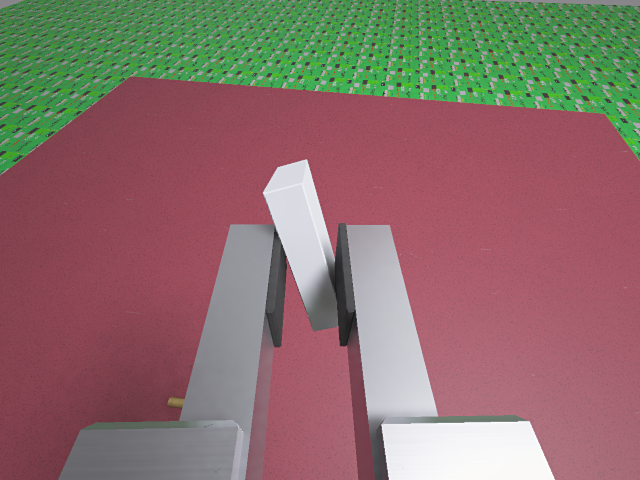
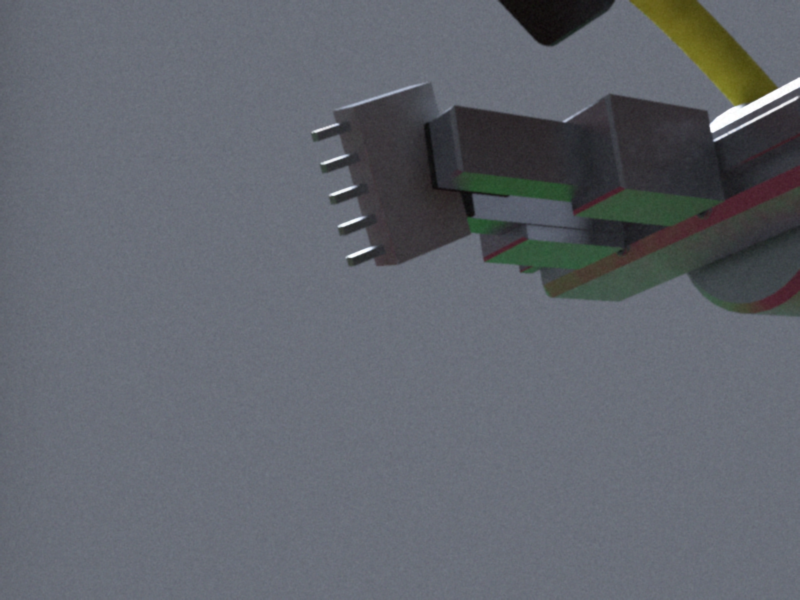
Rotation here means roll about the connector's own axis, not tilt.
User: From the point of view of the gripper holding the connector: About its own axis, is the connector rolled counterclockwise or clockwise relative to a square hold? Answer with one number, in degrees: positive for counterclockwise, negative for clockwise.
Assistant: 16
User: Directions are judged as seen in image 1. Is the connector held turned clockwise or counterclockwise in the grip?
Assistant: counterclockwise
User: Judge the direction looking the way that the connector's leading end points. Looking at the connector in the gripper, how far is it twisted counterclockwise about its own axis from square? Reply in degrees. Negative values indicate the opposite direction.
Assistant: 16
